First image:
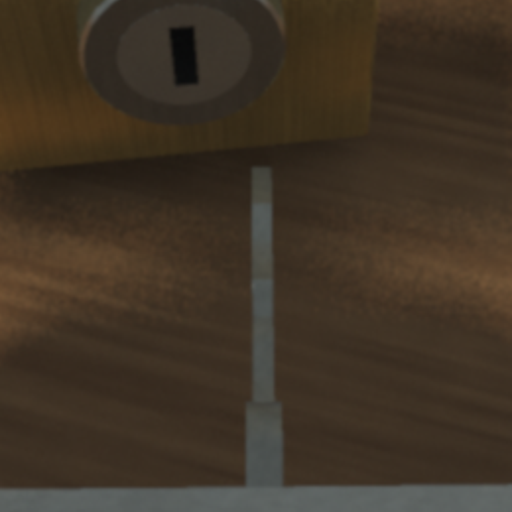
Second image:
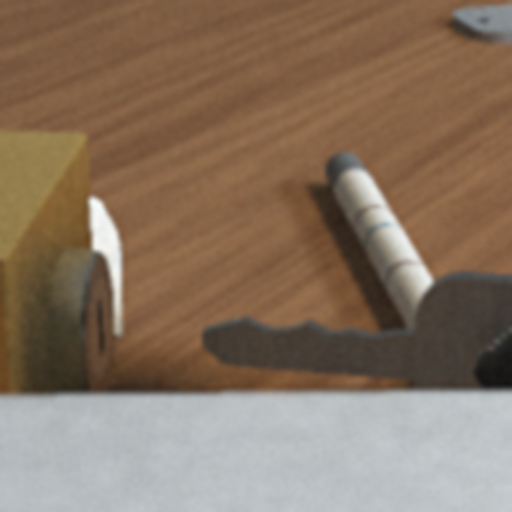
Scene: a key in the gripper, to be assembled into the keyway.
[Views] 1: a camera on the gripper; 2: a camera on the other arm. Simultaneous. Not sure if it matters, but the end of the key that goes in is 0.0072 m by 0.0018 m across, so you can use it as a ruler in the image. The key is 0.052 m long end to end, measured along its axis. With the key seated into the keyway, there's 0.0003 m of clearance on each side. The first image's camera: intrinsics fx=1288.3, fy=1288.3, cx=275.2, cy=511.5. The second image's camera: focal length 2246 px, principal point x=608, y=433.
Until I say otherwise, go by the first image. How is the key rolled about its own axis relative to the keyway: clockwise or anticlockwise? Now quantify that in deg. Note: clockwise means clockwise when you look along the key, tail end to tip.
clockwise, 1°
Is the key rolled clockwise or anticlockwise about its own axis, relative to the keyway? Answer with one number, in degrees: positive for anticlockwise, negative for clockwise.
-1
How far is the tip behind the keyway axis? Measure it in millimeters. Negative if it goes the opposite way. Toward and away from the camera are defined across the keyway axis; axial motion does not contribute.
3.7
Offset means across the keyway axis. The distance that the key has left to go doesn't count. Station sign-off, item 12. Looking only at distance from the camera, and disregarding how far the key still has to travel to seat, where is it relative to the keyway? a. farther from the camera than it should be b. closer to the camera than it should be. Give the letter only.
a
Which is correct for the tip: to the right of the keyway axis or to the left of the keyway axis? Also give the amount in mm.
right, 6.0 mm
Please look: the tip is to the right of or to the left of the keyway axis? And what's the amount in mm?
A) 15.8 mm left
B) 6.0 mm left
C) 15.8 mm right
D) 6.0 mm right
D
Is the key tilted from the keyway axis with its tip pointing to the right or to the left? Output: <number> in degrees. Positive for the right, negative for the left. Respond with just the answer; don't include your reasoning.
6
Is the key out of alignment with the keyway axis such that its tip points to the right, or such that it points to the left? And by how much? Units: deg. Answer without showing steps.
right, 6°
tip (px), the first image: x=261, y=174
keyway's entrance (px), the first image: x=184, y=56
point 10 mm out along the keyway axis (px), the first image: x=193, y=136
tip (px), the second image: x=203, y=336
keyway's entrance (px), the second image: x=100, y=327
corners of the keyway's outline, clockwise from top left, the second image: x=100, y=296, x=103, y=351, x=100, y=358, x=97, y=303
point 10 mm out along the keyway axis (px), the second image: x=176, y=330
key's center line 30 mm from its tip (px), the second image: x=424, y=354
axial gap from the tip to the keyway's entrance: 12.5 mm
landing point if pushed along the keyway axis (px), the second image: x=110, y=333
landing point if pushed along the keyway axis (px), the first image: x=247, y=75
